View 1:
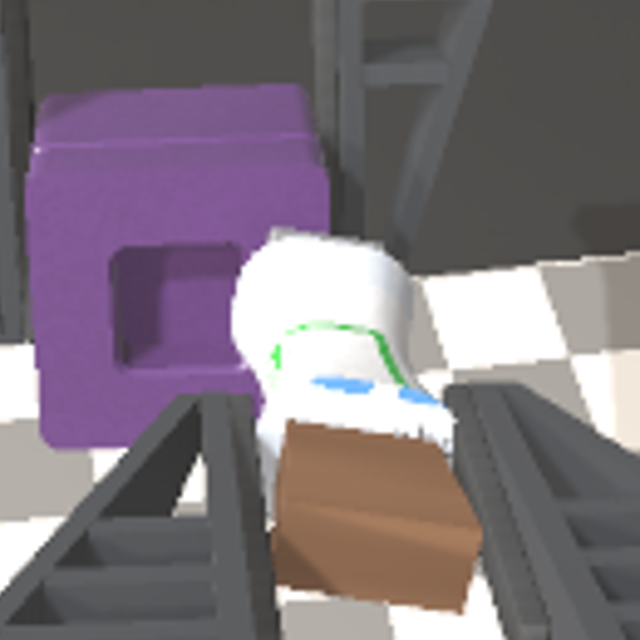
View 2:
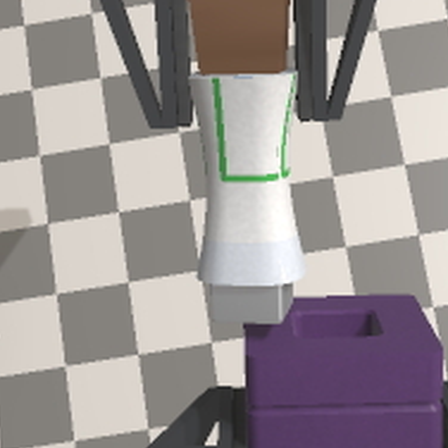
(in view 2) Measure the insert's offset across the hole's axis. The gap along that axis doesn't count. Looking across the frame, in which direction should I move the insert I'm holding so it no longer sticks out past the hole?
To the right.
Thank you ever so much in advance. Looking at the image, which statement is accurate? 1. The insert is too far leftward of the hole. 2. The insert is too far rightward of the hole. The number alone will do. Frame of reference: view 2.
1
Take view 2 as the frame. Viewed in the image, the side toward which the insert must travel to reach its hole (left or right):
Right
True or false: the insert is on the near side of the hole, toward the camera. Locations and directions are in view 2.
True
